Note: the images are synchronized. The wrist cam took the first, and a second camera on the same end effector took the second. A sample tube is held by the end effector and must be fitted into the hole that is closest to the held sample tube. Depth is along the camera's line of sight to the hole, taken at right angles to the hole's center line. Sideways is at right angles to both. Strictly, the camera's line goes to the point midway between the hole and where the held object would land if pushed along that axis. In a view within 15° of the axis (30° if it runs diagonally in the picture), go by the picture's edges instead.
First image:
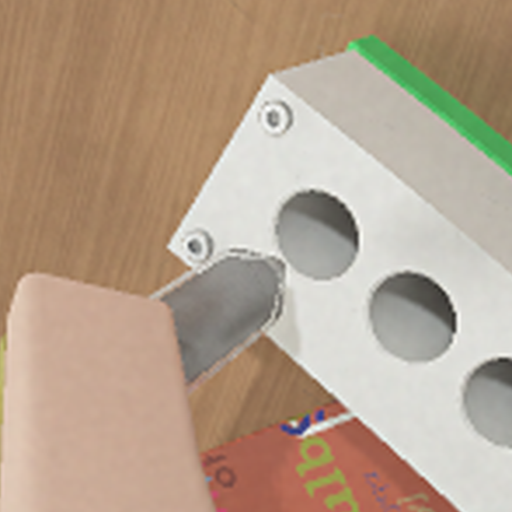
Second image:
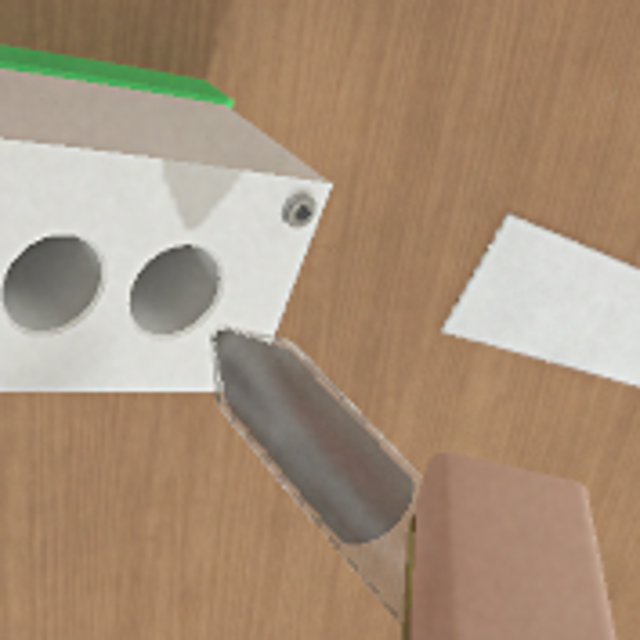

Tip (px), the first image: (276, 267)
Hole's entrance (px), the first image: (315, 236)
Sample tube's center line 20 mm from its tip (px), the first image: (224, 305)
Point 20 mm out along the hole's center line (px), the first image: (265, 266)
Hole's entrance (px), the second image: (177, 292)
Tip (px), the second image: (220, 335)
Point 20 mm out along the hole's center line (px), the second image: (234, 352)
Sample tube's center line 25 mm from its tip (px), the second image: (297, 421)
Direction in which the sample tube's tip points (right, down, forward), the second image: [-0.57, -0.57, 0.60]
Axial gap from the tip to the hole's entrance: 16.3 mm
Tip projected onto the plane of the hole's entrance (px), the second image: (174, 287)
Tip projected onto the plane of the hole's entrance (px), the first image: (316, 243)
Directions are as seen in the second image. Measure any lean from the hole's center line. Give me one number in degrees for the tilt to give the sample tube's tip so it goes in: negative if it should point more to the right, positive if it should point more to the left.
+2°
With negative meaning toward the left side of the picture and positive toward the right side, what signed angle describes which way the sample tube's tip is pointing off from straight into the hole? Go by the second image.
+2°
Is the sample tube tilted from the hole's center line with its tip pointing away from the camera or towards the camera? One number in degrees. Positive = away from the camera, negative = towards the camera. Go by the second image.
2
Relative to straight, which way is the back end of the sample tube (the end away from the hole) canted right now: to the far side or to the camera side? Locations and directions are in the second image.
Camera side
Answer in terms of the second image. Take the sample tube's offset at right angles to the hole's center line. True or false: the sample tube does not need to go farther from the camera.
False
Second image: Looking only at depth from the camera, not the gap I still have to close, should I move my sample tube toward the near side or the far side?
Toward the far side.
